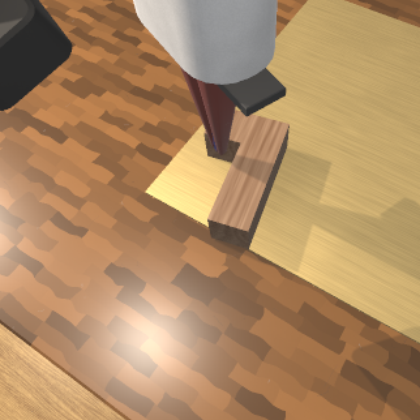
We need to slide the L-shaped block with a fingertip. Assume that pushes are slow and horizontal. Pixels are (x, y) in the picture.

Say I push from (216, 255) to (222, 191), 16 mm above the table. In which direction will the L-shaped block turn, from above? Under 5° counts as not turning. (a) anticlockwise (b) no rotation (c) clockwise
c
